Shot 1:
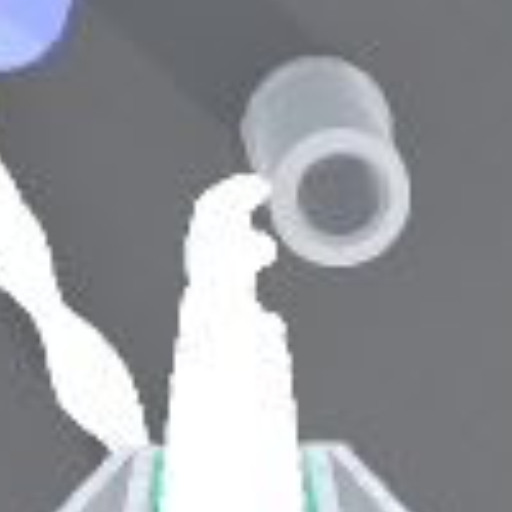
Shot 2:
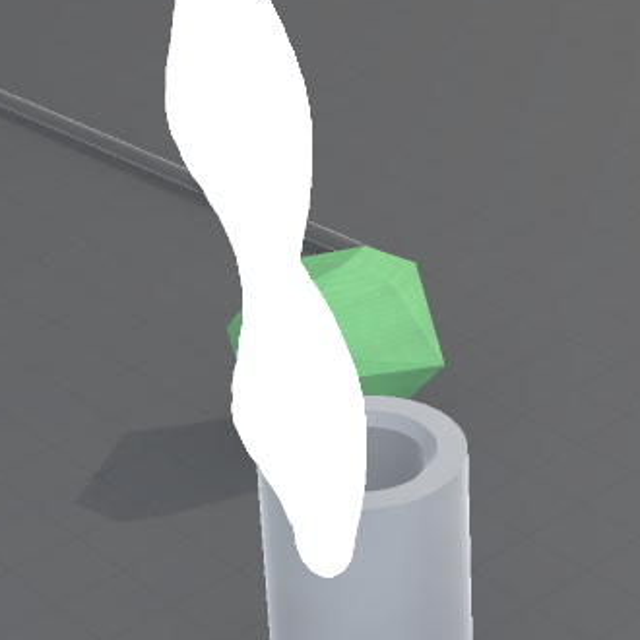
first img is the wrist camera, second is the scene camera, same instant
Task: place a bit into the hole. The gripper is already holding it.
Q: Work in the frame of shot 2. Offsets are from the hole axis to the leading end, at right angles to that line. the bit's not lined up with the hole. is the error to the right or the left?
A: to the left
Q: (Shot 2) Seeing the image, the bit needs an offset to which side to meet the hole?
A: The right
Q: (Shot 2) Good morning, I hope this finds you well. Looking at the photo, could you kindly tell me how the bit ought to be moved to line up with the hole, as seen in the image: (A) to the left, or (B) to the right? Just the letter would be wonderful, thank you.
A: B
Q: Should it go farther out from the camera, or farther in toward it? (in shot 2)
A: Farther out from the camera, 16 mm.
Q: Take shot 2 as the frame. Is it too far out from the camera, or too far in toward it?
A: Too far in toward the camera, 16 mm.
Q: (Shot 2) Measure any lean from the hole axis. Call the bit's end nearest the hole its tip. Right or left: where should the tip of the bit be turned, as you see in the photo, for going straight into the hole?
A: left
